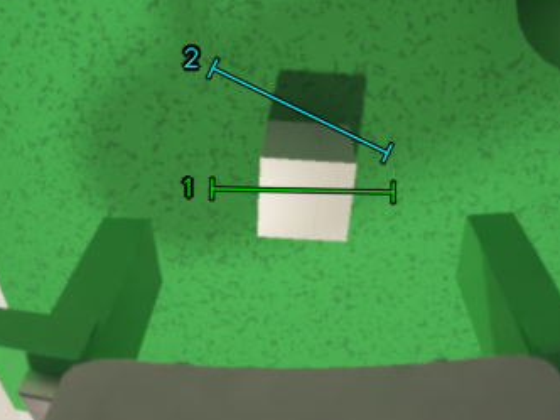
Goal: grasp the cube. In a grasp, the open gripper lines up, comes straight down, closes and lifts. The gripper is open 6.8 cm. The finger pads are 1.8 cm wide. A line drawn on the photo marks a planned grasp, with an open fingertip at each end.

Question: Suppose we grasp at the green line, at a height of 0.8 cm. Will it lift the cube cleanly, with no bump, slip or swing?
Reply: Yes.
